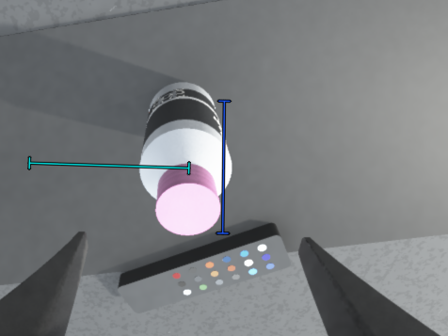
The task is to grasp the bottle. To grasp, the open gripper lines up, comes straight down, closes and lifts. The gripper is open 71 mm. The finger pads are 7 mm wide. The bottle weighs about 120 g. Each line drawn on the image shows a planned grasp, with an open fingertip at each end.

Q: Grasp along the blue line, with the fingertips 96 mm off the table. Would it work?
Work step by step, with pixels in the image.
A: Open fingertips: (224, 101) and (222, 233)
Way in: clear.
The fingers overlap it by 17 mm from their tips.
They meet a corner or a slope.
That's too steep for friction to hold.
Answer: No.
